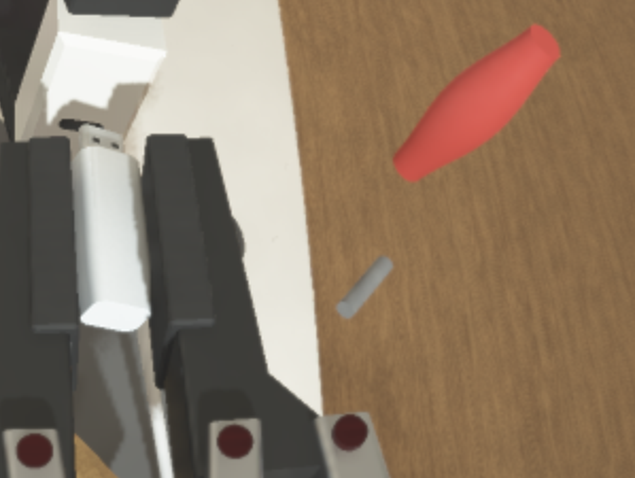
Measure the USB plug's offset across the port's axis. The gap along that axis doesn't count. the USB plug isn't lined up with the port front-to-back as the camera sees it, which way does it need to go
back, away from the camera
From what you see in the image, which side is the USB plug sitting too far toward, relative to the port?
The right
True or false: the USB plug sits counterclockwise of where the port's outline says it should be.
False.
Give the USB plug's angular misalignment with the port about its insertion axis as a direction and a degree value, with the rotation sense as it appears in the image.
clockwise 11 deg
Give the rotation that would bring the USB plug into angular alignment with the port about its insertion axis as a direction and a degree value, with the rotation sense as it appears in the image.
anticlockwise 11 deg
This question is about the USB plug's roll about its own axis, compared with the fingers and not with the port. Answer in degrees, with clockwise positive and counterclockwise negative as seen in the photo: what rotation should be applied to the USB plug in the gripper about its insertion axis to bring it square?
-25°
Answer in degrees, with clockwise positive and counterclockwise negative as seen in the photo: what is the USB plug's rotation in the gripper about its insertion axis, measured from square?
+25°
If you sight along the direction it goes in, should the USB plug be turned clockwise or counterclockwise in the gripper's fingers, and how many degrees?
Counterclockwise, 25 degrees
